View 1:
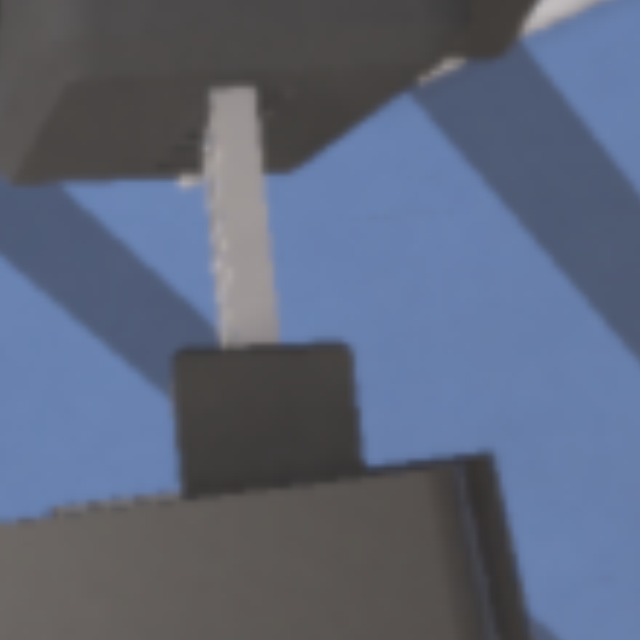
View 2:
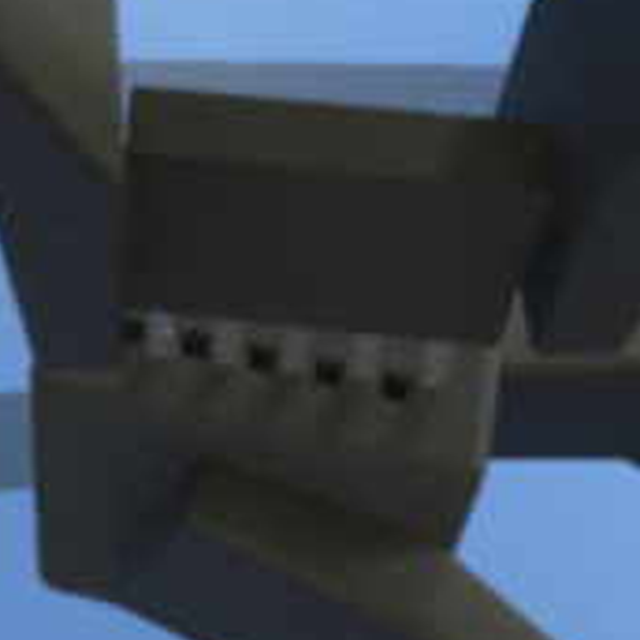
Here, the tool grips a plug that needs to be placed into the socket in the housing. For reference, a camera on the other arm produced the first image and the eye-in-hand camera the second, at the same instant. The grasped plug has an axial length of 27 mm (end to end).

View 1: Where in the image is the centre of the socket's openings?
(218, 133)

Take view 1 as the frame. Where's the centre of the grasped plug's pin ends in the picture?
(226, 128)

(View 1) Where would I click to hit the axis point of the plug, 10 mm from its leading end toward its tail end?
(251, 387)

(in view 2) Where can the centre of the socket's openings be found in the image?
(260, 358)

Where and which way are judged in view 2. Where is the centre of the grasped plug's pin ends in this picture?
(293, 363)

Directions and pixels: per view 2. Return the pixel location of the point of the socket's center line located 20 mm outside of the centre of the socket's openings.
(286, 195)

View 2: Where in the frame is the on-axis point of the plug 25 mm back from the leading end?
(333, 151)

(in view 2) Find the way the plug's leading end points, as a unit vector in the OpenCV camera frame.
[0.03, 0.60, 0.80]

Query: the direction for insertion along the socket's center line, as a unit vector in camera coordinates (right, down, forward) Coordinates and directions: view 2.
[0.03, 0.60, 0.80]

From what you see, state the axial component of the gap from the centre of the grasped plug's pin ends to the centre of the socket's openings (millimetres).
0.1 mm

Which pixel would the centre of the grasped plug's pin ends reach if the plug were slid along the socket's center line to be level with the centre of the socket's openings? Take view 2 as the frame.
(293, 364)

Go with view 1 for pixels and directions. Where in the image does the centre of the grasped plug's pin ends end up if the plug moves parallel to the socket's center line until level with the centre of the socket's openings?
(225, 124)

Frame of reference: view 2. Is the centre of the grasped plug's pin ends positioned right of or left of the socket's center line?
right

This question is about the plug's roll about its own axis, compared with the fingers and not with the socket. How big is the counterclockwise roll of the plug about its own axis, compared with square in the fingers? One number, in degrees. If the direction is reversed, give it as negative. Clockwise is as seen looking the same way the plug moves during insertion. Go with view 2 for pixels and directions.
-8

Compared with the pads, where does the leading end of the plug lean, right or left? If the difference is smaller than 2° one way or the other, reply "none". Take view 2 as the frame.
none

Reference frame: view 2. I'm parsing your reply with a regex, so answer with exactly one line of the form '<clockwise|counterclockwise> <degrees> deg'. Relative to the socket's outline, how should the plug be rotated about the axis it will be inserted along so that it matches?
clockwise 7 deg

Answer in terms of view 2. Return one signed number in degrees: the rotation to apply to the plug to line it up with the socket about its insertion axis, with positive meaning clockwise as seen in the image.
7
